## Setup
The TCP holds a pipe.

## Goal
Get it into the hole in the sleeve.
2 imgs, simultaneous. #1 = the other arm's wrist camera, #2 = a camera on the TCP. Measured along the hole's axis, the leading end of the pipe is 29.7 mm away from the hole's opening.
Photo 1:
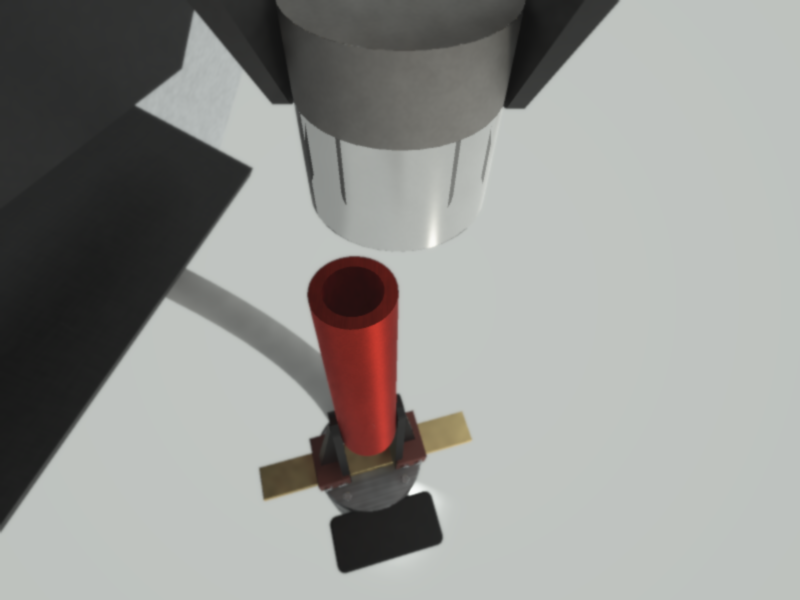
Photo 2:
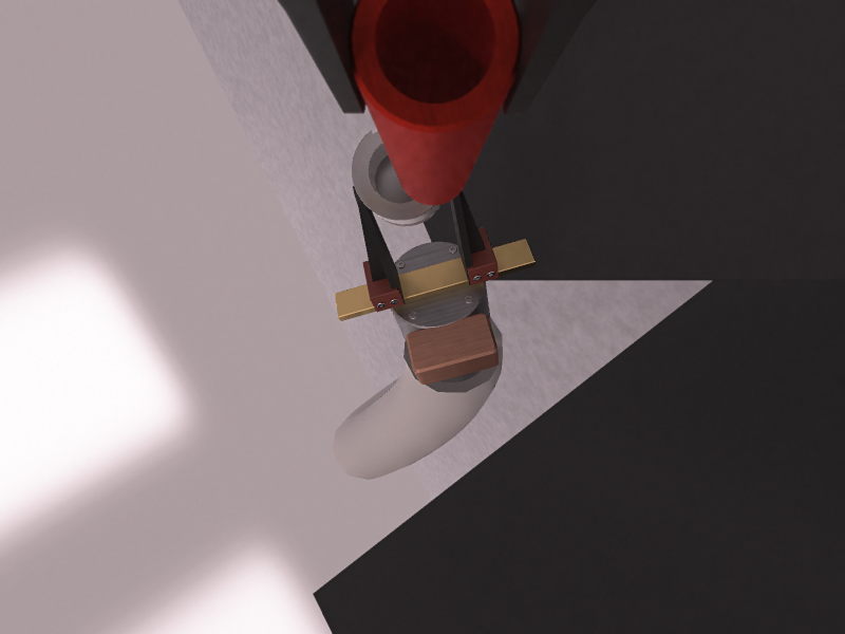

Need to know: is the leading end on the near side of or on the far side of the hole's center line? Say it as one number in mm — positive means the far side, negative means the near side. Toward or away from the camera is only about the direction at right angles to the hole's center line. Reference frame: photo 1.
-7.0
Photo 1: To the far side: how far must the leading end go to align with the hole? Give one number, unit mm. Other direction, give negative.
7.0
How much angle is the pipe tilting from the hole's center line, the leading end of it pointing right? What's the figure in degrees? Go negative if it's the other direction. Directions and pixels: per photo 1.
0
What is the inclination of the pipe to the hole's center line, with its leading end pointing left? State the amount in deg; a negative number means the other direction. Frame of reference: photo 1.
0
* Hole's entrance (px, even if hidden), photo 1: (397, 187)
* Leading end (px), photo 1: (353, 290)
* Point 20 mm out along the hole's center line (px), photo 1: (396, 245)
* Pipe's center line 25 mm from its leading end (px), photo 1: (358, 338)
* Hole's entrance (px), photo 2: (400, 170)
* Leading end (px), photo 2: (433, 169)
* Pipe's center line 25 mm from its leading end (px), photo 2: (433, 154)
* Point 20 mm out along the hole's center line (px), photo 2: (396, 161)
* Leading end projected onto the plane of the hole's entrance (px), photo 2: (432, 181)
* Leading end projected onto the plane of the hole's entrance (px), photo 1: (344, 210)
